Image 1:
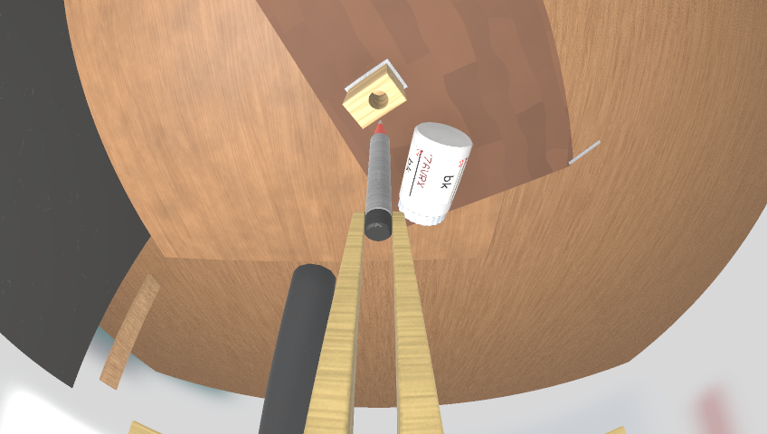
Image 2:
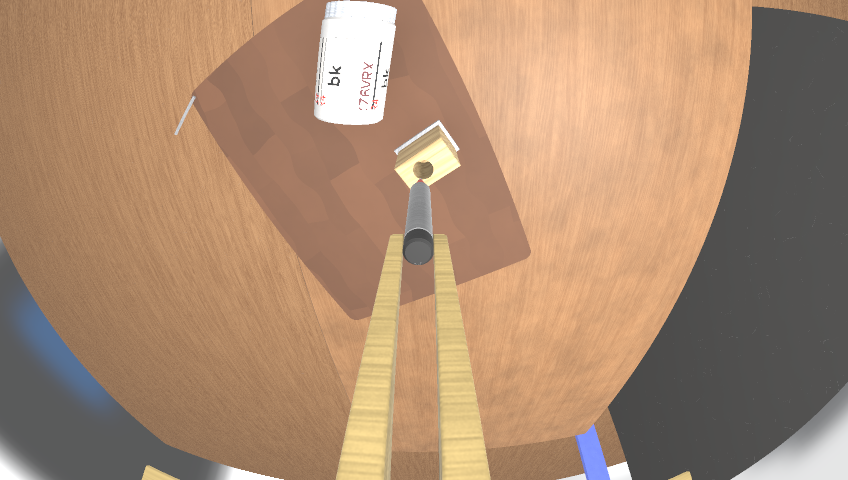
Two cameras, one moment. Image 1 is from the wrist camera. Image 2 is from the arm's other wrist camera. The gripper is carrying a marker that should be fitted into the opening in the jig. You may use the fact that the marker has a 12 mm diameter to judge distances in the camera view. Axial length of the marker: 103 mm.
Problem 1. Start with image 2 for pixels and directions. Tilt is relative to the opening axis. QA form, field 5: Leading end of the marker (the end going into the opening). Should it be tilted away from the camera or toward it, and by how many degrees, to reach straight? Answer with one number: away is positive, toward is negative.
-6°
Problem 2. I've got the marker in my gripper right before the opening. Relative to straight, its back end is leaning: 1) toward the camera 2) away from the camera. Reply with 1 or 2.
1
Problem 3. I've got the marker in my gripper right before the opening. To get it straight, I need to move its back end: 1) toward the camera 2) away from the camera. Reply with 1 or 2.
2
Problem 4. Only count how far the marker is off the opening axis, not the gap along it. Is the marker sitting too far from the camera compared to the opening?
No
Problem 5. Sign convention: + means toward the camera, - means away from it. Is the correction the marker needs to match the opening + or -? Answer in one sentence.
The correction is -.
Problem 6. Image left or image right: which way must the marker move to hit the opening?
Image right
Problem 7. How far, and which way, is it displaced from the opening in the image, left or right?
1.9 mm left
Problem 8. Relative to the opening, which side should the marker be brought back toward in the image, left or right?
Right
